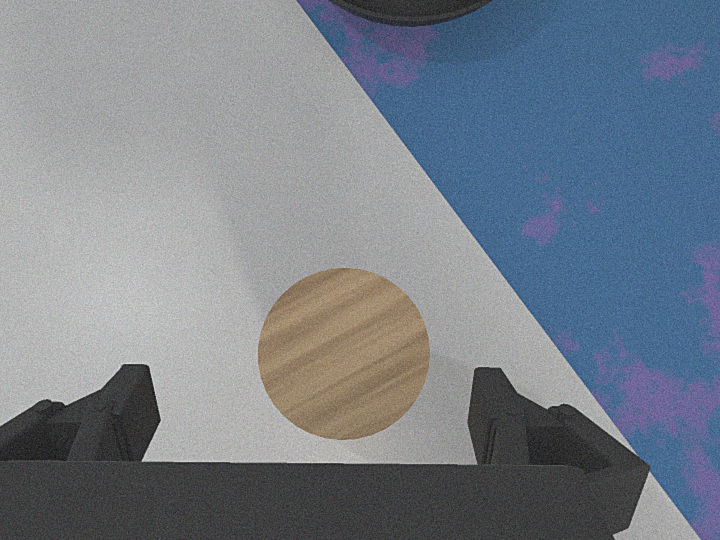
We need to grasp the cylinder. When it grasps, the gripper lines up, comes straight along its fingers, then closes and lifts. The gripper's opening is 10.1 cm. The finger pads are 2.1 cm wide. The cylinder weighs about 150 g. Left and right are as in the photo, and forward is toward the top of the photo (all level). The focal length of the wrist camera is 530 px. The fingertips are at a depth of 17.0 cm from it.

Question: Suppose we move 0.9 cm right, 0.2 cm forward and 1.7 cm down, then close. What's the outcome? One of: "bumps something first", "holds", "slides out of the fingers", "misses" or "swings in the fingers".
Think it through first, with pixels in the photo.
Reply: Open fingertips: [200, 391] and [485, 394]
Their height above the table: 8.3 cm
Way in: clear.
The fingers overlap it by 2.0 cm from their tips.
Width at the pads: 5.6 cm
Once gripped, the pads press on it about 15° from head-on.
Weight: about 150 g
Center of mass: [346, 367]
The pads can hold that.
Answer: holds

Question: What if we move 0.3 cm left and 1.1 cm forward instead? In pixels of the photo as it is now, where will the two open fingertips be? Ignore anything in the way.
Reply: [151, 359] and [460, 361]

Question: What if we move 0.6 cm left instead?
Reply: [138, 393] and [453, 396]

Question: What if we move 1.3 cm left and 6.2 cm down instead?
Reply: [178, 404] and [412, 406]

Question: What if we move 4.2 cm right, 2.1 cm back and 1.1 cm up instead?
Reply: [278, 463] and [627, 466]
